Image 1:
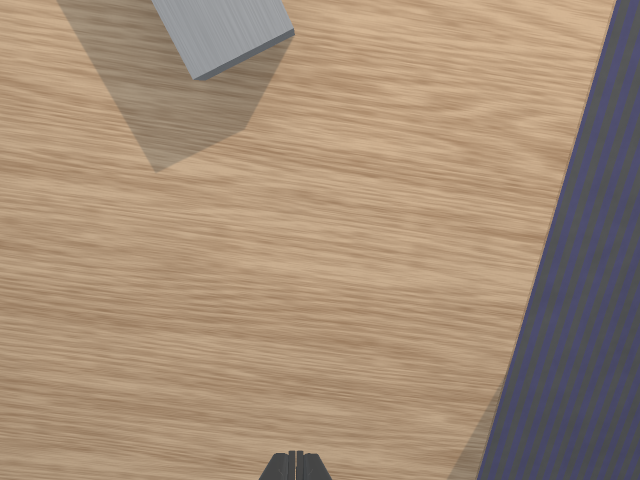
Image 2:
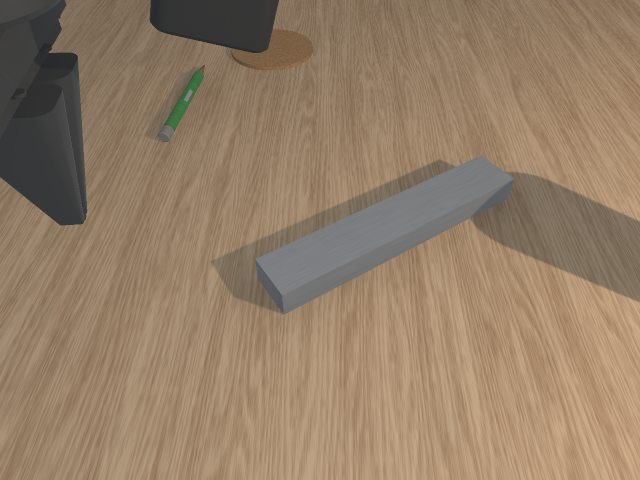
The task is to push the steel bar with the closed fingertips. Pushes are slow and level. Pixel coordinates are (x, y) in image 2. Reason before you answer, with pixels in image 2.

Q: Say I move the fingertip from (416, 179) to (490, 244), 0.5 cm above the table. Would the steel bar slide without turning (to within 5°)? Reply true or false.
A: Center of mass: (393, 226)
Looking along the push, its line passes 5.1 cm left of the center of mass.
Pushing on the left turns it clockwise.
Answer: false
